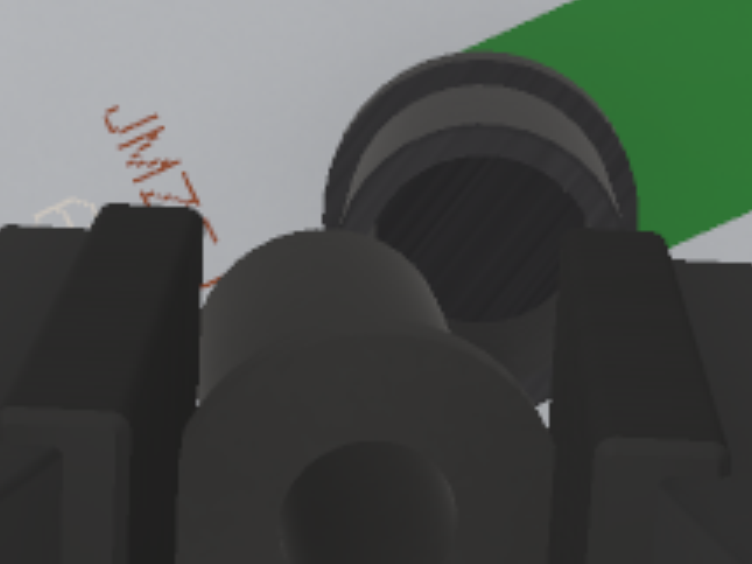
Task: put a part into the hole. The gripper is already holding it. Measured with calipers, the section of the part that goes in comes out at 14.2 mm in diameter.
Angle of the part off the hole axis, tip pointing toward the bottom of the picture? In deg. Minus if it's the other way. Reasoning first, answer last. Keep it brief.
Tip at (319, 348)
20 mm back along its center line: (361, 500)
If it were straight, that would be at (293, 448)
The difference has a component of 54.8 px toward the bottom of the picture
At about 20.25 px/mm, that's 54.8 / 20.25 = 2.7 mm
Its back end leans asin(2.7 / 20) = 8° that way, so its tip points toward the top of the picture
So: -8
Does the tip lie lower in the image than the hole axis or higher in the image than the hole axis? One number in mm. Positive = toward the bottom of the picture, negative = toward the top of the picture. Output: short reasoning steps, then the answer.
Tip at (319, 348), hole at (481, 272)
Gap along the axis ≈ 34.6 mm
Pushed straight in, it lands at (350, 230)
Its miss has a component of 42.0 px toward the top of the picture
Scale that way ≈ 13.97 px/mm
Offset = 42.0 / 13.97 = 3.0 mm
So: -3.0
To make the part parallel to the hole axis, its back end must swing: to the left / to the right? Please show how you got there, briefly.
Tip at (319, 348)
20 mm back along its center line: (361, 500)
If it were straight, that would be at (293, 448)
The difference has a component of 67.6 px to the right
At about 20.83 px/mm, that's 67.6 / 20.83 = 3.2 mm
Its back end leans asin(3.2 / 20) = 9° that way, so its tip points to the left
So: Left
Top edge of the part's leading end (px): (320, 228)
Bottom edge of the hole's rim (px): (481, 387)
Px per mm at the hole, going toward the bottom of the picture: 13.9
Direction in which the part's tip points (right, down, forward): [-0.17, -0.25, 0.95]
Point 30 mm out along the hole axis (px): (483, 379)
